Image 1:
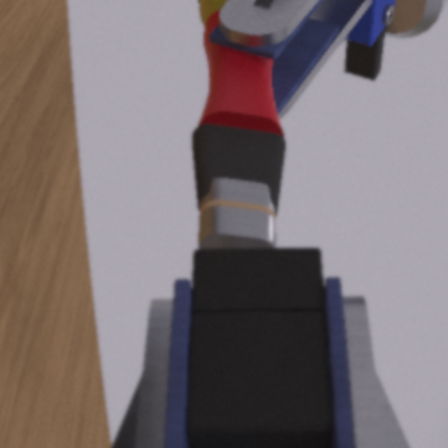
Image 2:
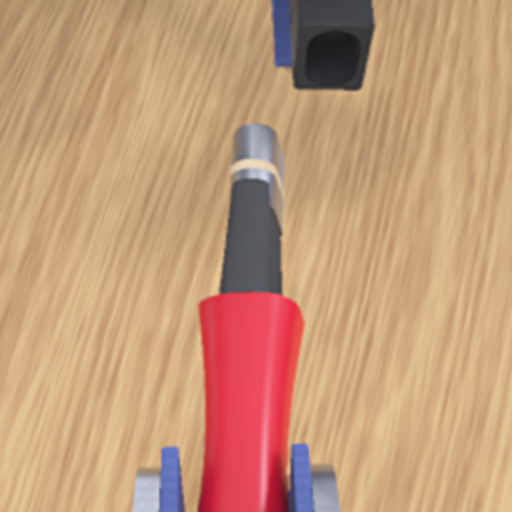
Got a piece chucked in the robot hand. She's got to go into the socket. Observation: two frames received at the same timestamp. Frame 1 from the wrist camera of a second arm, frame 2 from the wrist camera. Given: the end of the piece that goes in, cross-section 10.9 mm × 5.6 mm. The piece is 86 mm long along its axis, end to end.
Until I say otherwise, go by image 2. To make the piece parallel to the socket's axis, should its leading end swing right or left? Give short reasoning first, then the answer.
Leading end at [259, 145]
30 mm back along its center line: [250, 371]
If it were straight, that would be at [263, 371]
The difference has a component of 12.9 px left
At about 8.78 px/mm, that's 12.9 / 8.78 = 1.5 mm
Its tail end leans asin(1.5 / 30) = 3° that way, so its leading end points right
Answer: Left
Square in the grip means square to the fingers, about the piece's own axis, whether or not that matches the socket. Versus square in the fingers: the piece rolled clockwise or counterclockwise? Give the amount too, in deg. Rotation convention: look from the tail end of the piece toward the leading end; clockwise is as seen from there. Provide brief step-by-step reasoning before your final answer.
Across its leading end, its midline runs from [238, 147] to [280, 144]
Square in the fingers, that would run from [238, 145] to [280, 146]
So it's rolled about 11° counterclockwise
Answer: Counterclockwise, 11°
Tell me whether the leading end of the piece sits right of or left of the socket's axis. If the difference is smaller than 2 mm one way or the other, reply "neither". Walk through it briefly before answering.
Leading end at [259, 145], socket at [332, 59]
Gap along the axis ≈ 11.9 mm
Pushed straight in, it lands at [257, 71]
Its miss has a component of 75.1 px left
Scale that way ≈ 7.66 px/mm
Offset = 75.1 / 7.66 = 9.8 mm
Answer: Left
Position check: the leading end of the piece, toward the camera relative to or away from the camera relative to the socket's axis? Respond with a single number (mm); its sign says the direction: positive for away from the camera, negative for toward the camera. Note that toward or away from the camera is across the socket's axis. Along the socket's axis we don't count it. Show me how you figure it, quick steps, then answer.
Image 2: leading end at [259, 145], socket at [332, 59]
Image 1: leading end at [236, 249], socket at [257, 271]
Let g be the gap along the axis, d the offset away from image 2's camera, and s the offset to the right in image 2
s ≈ -9.8 mm
In image 2 it looks 10.4 mm out along the axis: 0.8 g + 0.61 d + 0.03 s = 10.4
In image 1 it looks -2.8 mm across the axis (right is positive): -1.0 d + 0.08 s = -2.8
Solving: g = 11.8 mm, d = 2.0 mm
Answer: 2.0
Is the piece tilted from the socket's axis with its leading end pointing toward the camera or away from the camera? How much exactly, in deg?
Away, 1°
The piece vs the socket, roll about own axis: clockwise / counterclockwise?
Counterclockwise
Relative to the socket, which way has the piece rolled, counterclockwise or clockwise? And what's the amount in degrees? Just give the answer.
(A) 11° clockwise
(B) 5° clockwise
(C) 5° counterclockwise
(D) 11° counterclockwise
D
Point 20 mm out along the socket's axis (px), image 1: [256, 157]
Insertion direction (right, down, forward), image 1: [0.01, 0.79, -0.61]
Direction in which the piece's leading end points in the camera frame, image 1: [0.01, 0.76, -0.65]
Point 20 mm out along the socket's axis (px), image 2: [341, 191]
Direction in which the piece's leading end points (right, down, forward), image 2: [0.04, -0.98, 0.21]
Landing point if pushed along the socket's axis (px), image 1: [236, 319]
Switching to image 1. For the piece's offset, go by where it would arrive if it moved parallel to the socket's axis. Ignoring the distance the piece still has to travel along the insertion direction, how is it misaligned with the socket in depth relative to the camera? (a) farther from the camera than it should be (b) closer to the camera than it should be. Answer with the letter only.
a
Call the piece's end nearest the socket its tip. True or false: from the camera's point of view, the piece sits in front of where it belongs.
False
